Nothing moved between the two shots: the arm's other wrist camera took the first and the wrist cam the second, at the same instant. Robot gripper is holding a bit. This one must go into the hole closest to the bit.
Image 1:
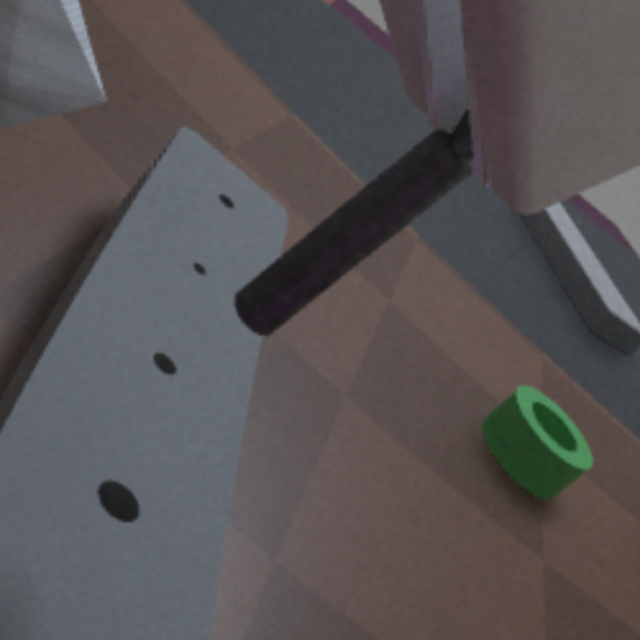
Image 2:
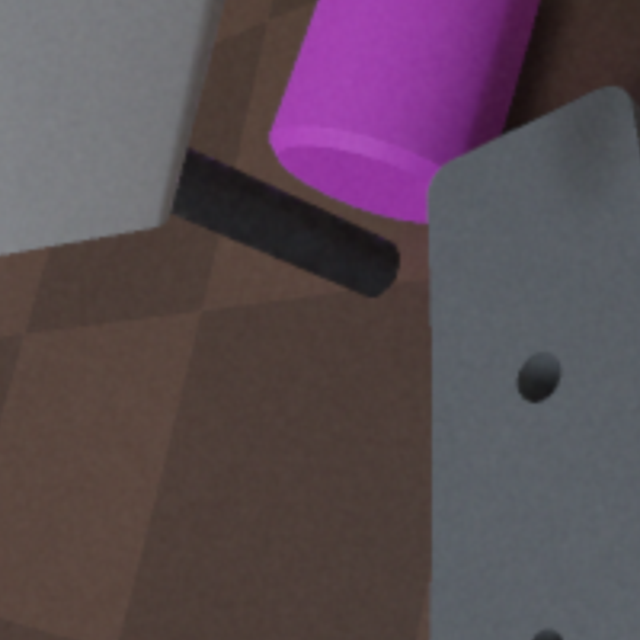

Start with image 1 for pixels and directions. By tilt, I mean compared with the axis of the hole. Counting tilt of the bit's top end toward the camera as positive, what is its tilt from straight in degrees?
-2.2°
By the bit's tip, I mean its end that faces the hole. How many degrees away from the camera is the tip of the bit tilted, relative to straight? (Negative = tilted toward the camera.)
-2.2°
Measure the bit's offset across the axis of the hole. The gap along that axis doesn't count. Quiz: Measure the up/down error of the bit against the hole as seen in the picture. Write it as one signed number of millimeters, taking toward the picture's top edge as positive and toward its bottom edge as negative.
+2.8 mm
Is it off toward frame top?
Yes
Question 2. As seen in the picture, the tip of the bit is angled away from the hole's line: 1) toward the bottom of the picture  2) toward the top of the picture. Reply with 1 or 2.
2
